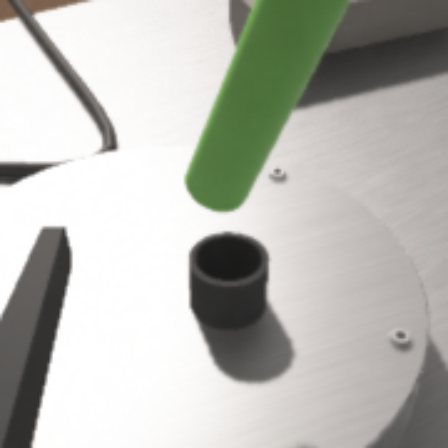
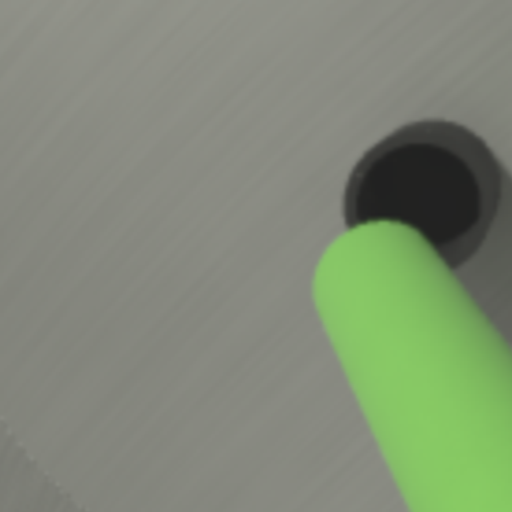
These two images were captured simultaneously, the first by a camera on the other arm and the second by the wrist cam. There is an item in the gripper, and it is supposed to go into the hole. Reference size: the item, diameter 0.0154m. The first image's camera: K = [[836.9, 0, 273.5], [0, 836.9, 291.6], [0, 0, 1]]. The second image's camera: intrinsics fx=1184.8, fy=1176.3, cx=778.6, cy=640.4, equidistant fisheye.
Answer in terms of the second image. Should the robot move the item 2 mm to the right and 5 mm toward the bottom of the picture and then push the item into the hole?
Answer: No. That move goes the wrong way. Tilt the item's tail end 19° to the left and 9° toward the top of the picture, pivoting on its tip. Shift the item 2 mm to the right and 5 mm toward the top of the picture. Then push it straight in.
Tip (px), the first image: (216, 185)
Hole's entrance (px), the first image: (228, 258)
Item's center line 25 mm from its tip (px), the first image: (249, 113)
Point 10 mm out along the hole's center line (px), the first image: (229, 228)
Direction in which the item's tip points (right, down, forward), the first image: [-0.34, 0.50, 0.80]
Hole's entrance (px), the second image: (418, 204)
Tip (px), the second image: (377, 283)
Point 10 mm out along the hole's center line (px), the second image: (408, 217)
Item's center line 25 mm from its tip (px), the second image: (427, 366)
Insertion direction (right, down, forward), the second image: [-0.16, -0.51, 0.85]
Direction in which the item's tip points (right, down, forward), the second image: [-0.48, -0.58, 0.66]
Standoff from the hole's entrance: 26 mm
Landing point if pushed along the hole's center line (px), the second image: (406, 240)
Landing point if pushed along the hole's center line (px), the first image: (216, 269)

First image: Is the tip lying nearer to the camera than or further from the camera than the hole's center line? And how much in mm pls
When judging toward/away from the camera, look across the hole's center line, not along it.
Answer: Nearer, 4 mm

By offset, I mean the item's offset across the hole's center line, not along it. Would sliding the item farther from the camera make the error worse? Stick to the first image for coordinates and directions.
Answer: No
